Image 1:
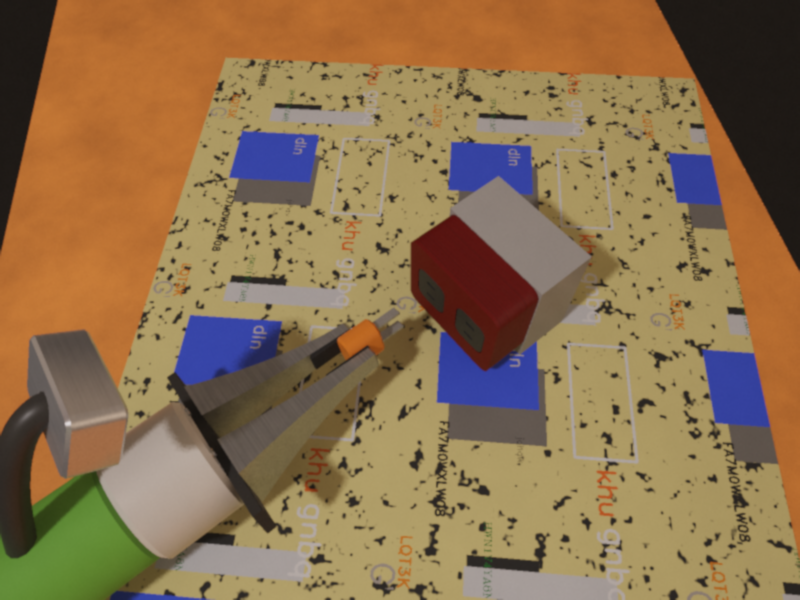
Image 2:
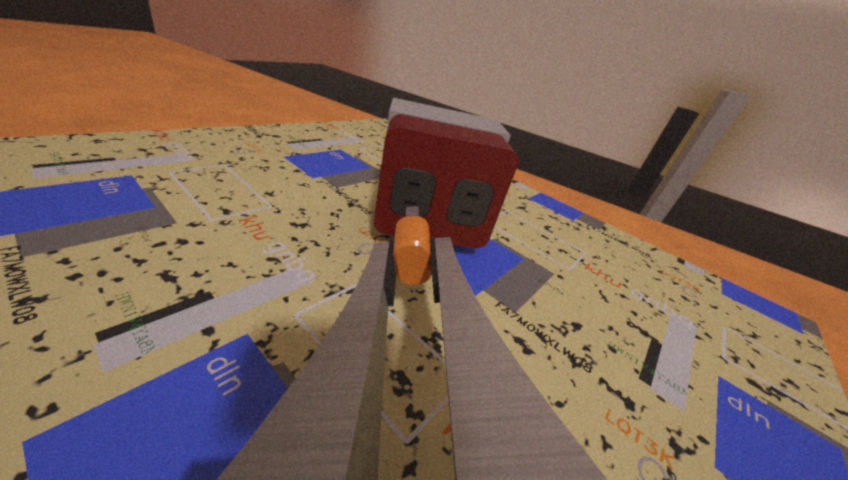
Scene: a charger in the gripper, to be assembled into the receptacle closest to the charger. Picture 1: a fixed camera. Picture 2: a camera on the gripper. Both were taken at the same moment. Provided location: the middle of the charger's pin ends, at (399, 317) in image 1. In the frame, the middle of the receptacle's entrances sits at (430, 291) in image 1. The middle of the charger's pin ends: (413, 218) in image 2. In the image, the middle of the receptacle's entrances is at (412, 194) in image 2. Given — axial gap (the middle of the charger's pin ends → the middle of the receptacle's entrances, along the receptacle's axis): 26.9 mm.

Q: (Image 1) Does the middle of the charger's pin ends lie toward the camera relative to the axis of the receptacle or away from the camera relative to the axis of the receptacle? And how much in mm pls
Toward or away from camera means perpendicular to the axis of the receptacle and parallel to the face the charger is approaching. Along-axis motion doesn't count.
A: away, 0.5 mm

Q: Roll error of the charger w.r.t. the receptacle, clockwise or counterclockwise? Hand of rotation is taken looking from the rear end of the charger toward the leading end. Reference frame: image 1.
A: counterclockwise
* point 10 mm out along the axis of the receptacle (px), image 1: (418, 300)
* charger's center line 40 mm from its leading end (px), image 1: (347, 353)
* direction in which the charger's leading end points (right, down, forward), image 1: [0.78, -0.55, 0.30]
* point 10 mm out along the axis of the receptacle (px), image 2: (412, 201)
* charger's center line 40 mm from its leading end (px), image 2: (413, 264)
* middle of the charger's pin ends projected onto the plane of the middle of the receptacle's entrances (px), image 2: (413, 195)
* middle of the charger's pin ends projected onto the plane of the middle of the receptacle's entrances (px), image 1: (432, 293)
